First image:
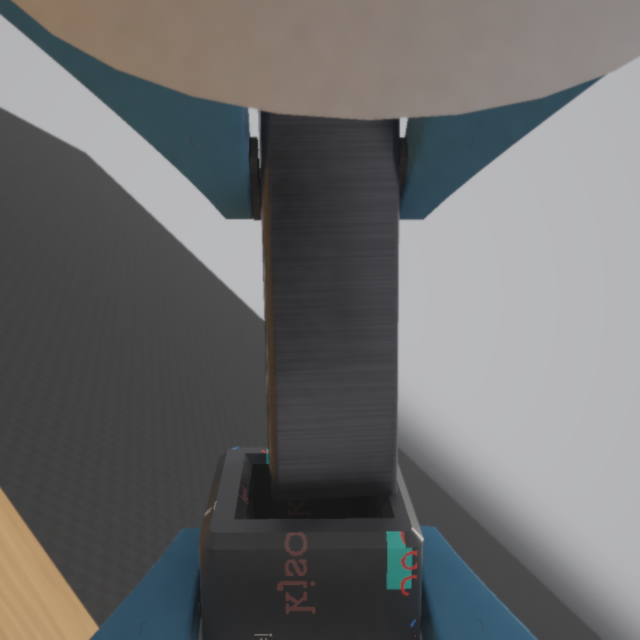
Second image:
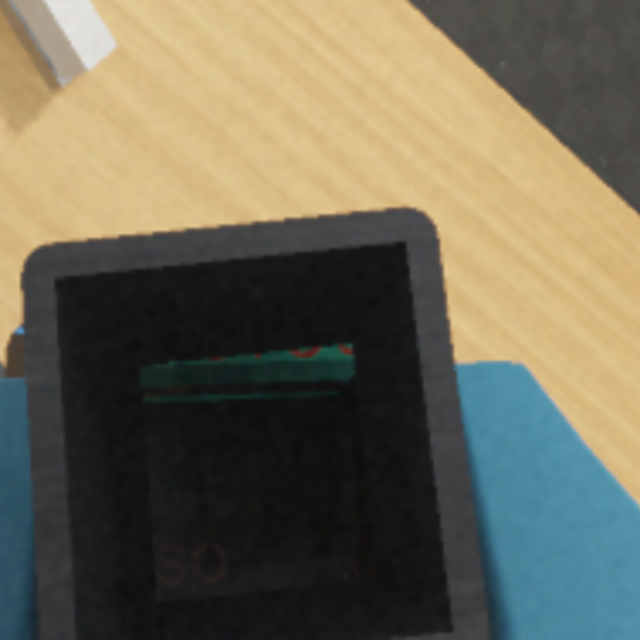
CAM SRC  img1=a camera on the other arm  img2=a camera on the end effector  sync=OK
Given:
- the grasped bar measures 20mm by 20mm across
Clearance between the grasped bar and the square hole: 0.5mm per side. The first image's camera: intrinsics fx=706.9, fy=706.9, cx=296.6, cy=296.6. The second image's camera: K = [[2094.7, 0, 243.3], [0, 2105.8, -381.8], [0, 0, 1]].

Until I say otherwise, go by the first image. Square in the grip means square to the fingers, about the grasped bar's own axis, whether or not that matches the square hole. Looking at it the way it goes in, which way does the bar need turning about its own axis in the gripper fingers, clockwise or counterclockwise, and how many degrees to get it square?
4° clockwise
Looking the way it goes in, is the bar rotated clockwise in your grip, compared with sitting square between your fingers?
No
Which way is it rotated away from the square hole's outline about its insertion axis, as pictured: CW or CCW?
CCW
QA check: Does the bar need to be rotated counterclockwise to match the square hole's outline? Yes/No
No
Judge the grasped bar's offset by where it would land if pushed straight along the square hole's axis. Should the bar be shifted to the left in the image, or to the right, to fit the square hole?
It should be shifted to the left.
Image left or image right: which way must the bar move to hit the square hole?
Image left
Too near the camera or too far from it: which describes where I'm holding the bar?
Too far from it.
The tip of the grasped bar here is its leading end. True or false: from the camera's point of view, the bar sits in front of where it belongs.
False
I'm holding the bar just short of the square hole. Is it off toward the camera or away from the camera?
It's off away from the camera.
